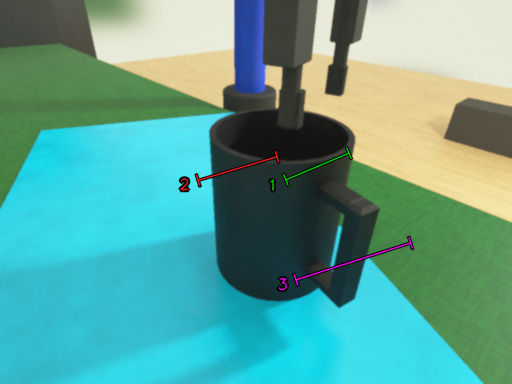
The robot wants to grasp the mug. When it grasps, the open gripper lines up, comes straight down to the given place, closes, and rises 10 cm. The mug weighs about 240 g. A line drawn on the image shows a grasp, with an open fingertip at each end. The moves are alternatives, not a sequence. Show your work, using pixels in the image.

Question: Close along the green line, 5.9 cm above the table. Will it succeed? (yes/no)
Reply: Open fingertips: (285, 179) and (348, 153)
Way in: clear.
The fingers overlap it by 3.6 cm from their tips.
Width at the pads: 0.4 cm
Once gripped, the pads press on it about 5° from head-on.
Weight: about 240 g
Center of mass: (281, 214), 4.0 cm horizontally from the middle of where it's gripped
The pads can hold that.
Answer: yes

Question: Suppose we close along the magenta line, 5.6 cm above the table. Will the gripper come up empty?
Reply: Open fingertips: (295, 279) and (410, 242)
Way in: clear.
The fingers overlap it by 2.6 cm from their tips.
Width at the pads: 1.2 cm
Once gripped, the pads press on it head-on.
Weight: about 240 g
Center of mass: (281, 214), 6.2 cm horizontally from the middle of where it's gripped
The pads can hold that.
Answer: No
